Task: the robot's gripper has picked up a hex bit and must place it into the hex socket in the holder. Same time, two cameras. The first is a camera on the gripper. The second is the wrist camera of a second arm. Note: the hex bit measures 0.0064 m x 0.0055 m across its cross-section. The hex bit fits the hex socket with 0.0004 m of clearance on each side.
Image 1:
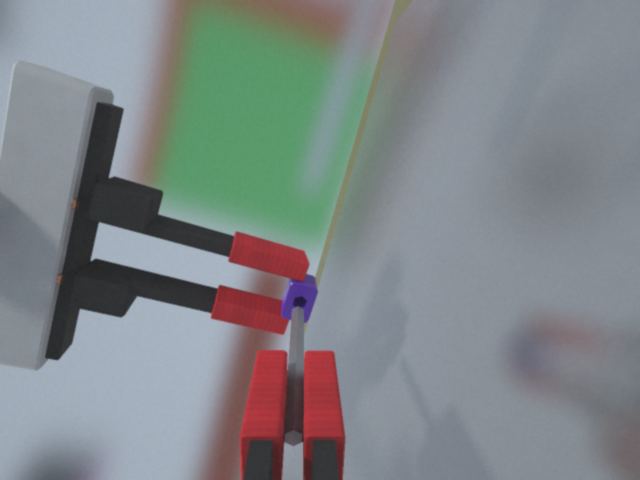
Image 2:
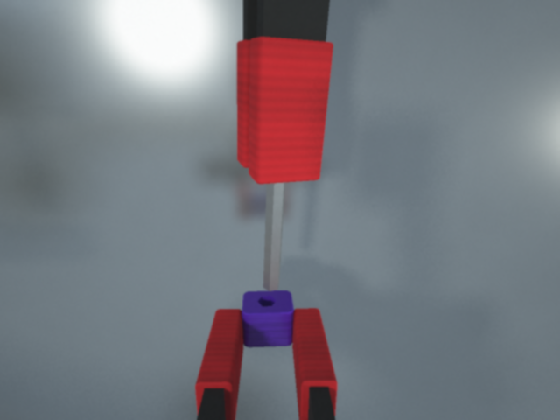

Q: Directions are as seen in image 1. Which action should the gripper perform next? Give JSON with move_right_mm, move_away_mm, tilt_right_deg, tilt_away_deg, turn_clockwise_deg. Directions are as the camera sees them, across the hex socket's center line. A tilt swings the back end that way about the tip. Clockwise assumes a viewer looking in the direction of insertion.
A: {"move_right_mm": 1.1, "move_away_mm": -1.4, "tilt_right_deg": 2, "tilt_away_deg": -2, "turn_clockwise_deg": 16}
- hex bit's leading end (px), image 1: x=297, y=312
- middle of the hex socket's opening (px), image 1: x=299, y=302
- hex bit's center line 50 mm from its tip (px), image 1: x=295, y=383
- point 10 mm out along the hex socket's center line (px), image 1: x=300, y=312
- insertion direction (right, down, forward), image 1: [-0.07, -0.27, 0.96]
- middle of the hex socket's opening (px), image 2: x=266, y=301
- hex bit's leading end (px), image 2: x=271, y=286
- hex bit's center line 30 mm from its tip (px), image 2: x=274, y=214
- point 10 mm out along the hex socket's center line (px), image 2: x=266, y=279
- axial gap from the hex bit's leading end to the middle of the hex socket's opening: 6.9 mm
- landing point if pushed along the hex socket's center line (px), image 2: x=271, y=301
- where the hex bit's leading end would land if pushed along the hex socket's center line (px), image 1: x=297, y=305
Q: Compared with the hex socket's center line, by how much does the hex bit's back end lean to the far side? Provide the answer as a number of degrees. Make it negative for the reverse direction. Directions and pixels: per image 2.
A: -1
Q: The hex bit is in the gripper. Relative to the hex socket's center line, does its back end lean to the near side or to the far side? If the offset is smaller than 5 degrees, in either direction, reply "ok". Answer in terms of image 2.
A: ok
